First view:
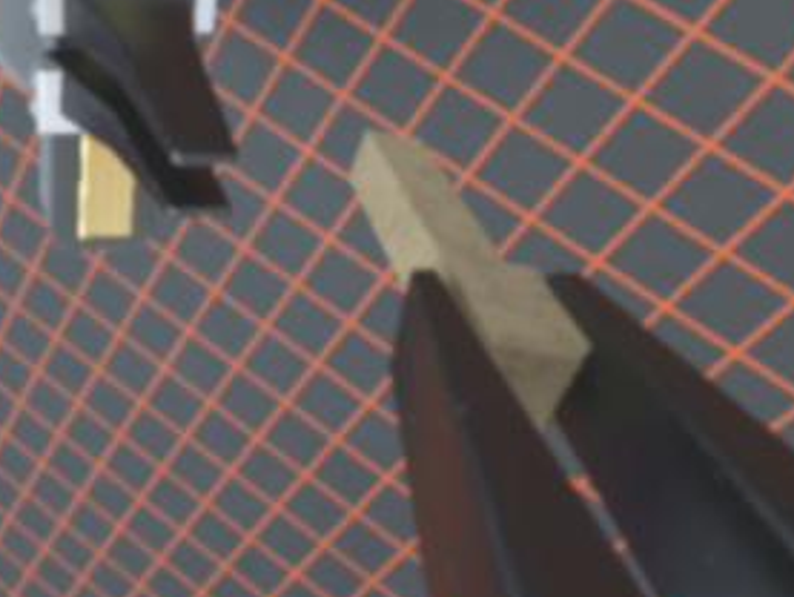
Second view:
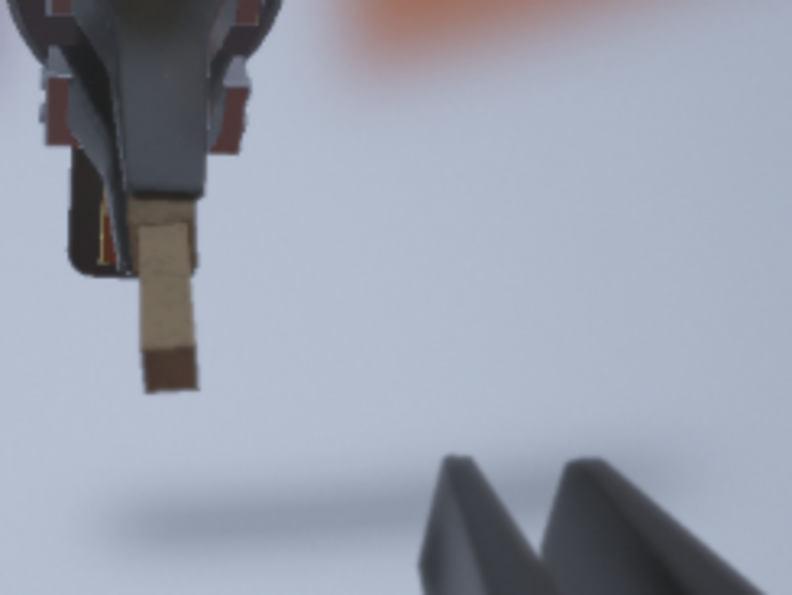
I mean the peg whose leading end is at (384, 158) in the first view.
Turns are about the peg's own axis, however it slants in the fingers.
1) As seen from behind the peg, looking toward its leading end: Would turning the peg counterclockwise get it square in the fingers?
Yes
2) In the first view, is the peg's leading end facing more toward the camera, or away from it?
Away
